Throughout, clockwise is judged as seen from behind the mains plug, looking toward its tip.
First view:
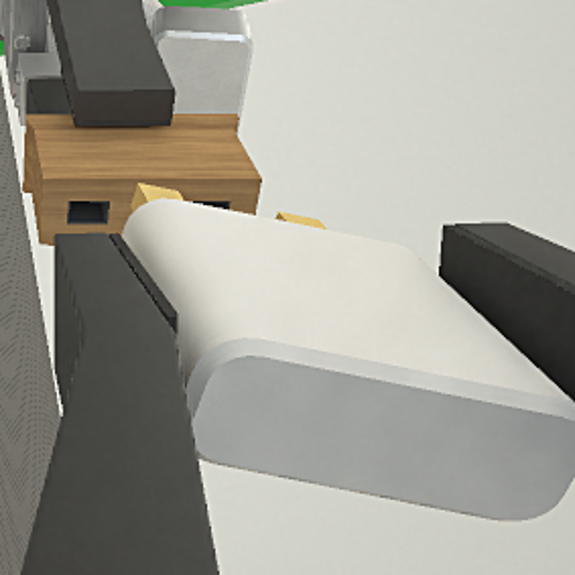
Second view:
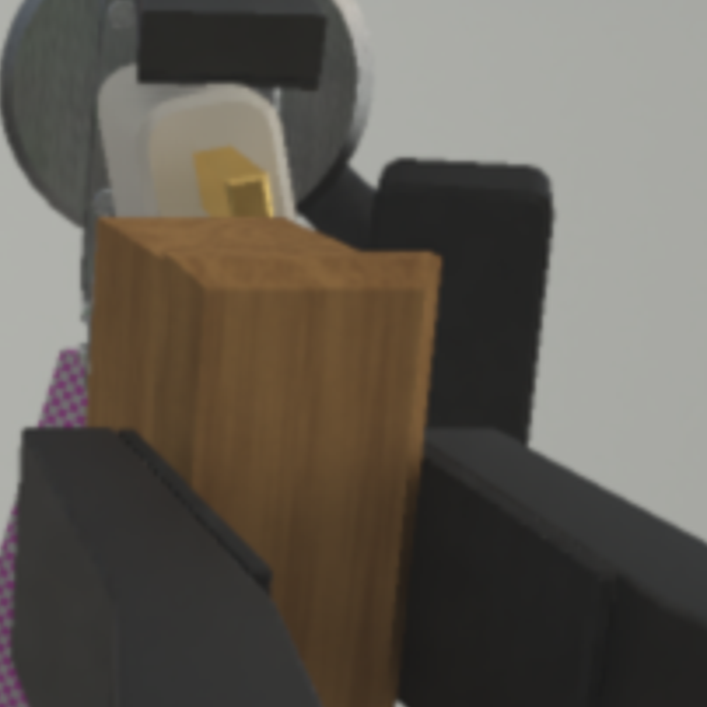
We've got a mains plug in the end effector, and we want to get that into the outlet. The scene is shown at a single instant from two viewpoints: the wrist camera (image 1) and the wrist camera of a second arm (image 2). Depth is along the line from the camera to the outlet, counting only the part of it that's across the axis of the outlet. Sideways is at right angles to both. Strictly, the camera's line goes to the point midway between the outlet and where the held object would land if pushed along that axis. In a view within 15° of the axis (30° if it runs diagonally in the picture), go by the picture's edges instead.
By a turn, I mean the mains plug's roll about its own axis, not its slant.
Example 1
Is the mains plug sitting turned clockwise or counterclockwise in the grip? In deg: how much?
13° clockwise
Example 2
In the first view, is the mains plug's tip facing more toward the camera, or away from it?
away
